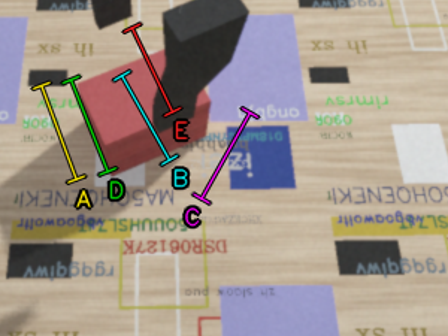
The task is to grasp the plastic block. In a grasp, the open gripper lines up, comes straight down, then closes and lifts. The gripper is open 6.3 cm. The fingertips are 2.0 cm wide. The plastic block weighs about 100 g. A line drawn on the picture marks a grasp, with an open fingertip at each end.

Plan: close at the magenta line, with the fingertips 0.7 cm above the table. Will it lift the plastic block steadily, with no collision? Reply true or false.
false
